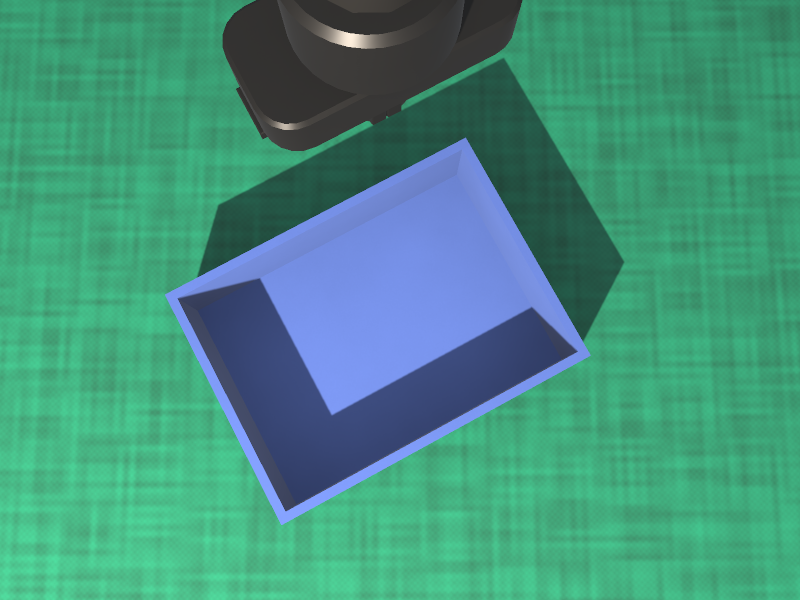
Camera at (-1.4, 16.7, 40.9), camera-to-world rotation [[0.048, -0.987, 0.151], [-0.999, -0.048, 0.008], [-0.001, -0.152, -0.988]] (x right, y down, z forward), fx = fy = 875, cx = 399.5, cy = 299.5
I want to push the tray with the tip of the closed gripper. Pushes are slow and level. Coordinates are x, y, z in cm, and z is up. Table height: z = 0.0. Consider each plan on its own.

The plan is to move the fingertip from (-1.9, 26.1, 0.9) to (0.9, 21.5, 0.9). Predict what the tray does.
It slides along with almost no turn.

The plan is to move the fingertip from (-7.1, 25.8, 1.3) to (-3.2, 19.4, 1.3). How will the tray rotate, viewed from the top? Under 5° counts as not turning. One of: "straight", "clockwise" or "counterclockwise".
counterclockwise

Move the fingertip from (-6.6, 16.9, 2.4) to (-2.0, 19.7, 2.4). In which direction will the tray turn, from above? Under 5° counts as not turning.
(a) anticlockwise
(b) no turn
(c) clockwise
c

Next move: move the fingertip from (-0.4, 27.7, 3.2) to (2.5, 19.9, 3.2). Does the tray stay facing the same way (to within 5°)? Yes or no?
Yes

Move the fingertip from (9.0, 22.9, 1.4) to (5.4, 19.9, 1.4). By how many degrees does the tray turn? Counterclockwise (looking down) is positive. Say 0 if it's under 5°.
0

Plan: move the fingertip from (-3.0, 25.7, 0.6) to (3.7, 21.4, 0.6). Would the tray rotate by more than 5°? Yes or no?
Yes

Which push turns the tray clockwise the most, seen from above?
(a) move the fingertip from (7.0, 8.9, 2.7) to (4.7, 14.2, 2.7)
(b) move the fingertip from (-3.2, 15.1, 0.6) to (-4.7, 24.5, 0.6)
(b)

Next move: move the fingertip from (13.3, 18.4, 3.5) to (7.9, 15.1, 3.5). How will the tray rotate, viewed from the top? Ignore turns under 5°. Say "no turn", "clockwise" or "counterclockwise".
clockwise

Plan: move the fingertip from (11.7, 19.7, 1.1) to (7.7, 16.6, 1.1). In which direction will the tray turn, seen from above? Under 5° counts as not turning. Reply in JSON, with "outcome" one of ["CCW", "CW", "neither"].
{"outcome": "CW"}

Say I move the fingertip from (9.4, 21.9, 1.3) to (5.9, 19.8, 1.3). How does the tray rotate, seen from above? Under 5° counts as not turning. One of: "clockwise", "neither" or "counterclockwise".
neither

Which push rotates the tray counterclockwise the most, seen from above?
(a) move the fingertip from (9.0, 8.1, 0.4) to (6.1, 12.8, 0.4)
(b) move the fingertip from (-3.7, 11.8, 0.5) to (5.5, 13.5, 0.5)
(b)

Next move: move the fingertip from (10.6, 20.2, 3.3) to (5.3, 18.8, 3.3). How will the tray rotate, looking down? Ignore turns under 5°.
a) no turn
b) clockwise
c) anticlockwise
a
